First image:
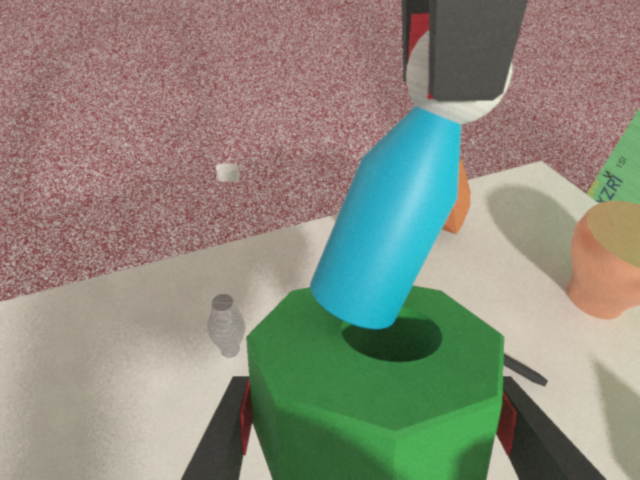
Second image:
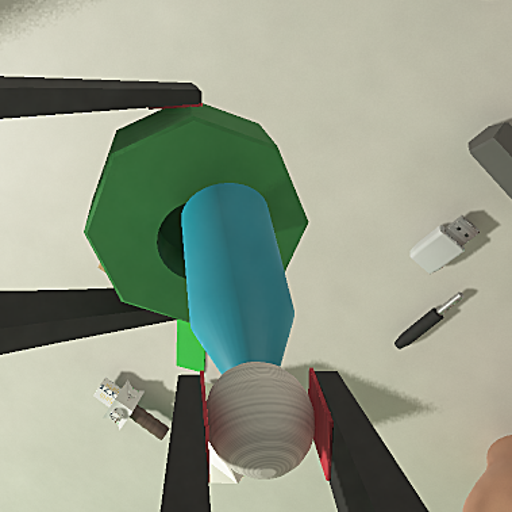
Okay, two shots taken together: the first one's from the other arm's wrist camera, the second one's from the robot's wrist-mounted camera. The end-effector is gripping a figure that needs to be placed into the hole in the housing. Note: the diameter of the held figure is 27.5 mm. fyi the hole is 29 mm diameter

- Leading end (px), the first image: [352, 300]
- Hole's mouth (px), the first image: [390, 330]
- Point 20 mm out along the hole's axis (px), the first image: [395, 268]
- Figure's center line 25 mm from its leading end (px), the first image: [385, 227]
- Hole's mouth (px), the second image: [200, 241]
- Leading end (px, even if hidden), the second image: [224, 215]
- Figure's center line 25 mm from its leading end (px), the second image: [234, 275]
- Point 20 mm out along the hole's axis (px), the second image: [206, 268]
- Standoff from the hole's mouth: 5.7 mm
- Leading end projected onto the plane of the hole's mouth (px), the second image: [222, 209]
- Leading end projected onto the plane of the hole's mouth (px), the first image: [351, 316]
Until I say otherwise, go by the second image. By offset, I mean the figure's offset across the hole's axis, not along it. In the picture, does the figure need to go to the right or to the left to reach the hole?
It needs to go to the left.
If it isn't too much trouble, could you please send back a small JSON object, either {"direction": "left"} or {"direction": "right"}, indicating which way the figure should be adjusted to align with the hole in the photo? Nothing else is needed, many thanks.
{"direction": "left"}
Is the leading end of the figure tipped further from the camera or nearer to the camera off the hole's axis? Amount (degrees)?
Nearer, 20 deg
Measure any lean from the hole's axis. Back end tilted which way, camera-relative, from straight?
Away from the camera.
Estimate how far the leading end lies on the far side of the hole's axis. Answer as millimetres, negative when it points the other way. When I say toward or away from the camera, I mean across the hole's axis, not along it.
-9.0
